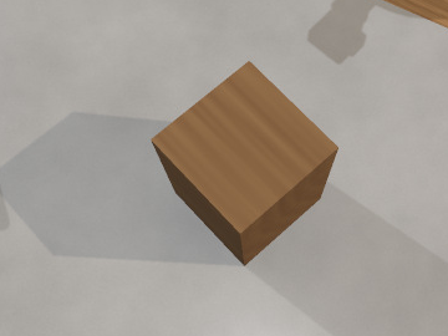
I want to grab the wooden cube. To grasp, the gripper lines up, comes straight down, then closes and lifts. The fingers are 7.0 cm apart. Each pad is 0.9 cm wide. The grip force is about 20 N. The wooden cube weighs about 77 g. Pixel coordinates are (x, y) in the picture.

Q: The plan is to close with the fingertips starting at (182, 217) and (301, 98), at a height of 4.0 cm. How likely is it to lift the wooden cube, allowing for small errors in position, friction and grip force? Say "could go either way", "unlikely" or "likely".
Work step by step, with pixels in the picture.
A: Way in: clear.
The fingers overlap it by 1.0 cm from their tips.
Width at the pads: 5.0 cm
Once gripped, the pads press on it about 5° from head-on.
Weight: about 77 g
Center of mass: (246, 173), 0.1 cm horizontally from the middle of where it's gripped
The pads can hold that.
Answer: likely
